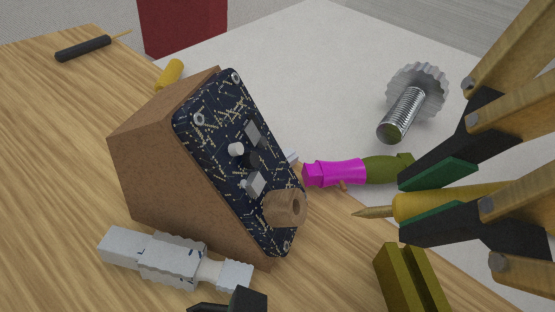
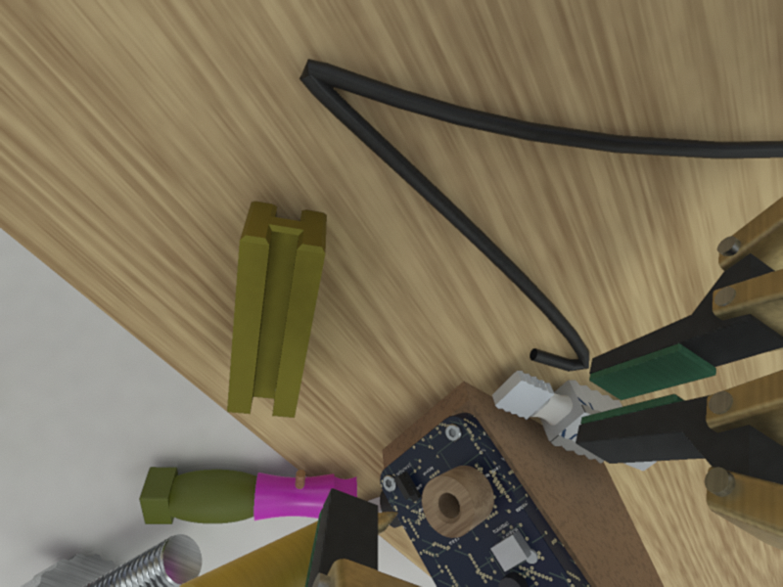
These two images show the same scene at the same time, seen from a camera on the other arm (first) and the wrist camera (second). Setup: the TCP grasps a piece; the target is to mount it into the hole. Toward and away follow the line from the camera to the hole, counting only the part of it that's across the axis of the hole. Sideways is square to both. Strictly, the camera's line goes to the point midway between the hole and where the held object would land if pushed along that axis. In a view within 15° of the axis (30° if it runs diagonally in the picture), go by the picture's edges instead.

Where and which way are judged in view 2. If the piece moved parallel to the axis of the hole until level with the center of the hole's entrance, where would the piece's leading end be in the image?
[443, 488]
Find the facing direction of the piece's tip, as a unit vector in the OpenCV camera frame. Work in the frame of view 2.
[0.60, 0.02, 0.80]
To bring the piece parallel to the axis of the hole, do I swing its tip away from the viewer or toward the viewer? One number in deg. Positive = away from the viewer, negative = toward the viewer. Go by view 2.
2
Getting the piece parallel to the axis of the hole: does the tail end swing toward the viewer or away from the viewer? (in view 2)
Toward
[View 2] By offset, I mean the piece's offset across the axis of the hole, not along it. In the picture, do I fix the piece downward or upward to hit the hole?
Fix it downward in the picture.
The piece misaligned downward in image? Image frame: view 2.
No
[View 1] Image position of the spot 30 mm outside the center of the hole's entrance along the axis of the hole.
[359, 201]
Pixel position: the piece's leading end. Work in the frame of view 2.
[396, 512]
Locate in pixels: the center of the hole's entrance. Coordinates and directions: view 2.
[447, 506]
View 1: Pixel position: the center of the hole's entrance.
[298, 206]
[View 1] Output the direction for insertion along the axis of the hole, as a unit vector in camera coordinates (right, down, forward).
[-0.83, 0.15, 0.53]
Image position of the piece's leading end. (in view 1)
[351, 214]
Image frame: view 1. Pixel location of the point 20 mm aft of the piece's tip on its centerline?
[398, 210]
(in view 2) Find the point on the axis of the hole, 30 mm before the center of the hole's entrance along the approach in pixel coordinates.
[390, 540]
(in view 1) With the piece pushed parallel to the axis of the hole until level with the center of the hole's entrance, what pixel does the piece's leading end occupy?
[301, 217]
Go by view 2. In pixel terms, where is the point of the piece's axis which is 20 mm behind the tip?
[346, 540]
